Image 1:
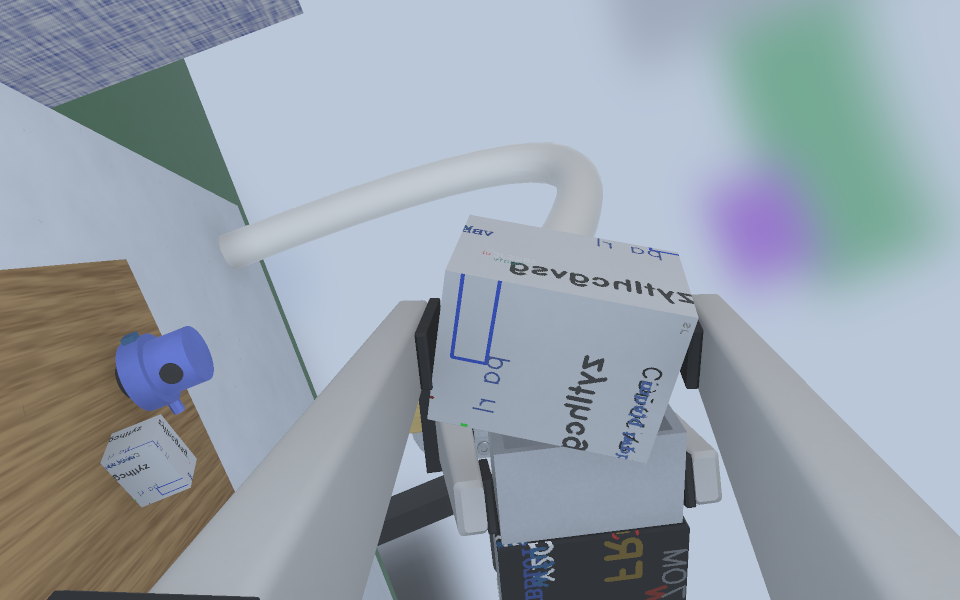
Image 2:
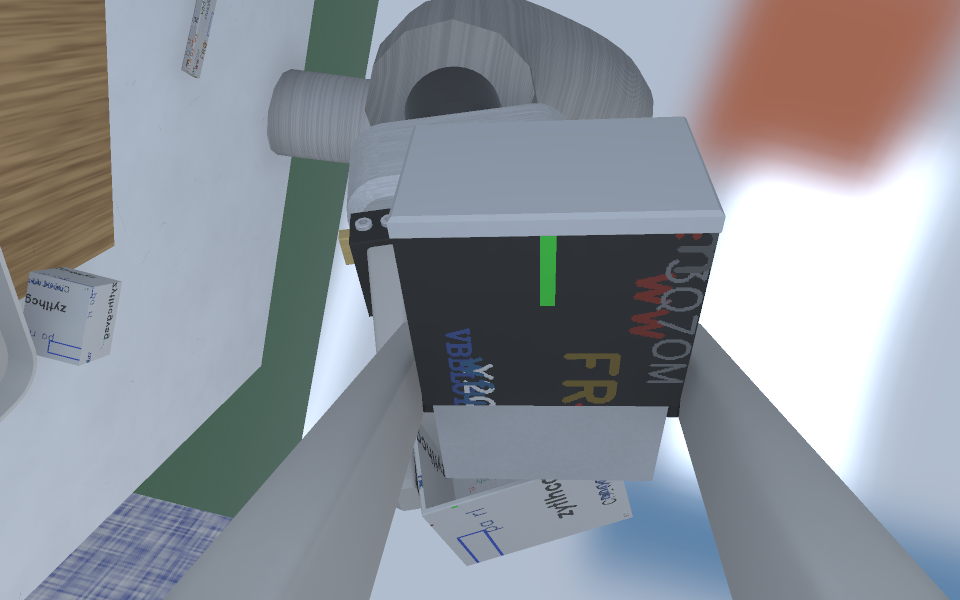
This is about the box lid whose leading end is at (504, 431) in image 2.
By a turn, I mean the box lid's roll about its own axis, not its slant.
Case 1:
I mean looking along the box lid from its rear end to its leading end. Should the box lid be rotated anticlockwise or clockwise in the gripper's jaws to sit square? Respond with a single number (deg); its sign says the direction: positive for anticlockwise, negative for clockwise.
3
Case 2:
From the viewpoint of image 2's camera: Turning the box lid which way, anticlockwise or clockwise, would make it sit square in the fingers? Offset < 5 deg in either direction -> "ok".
ok
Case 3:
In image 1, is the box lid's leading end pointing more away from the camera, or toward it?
Away
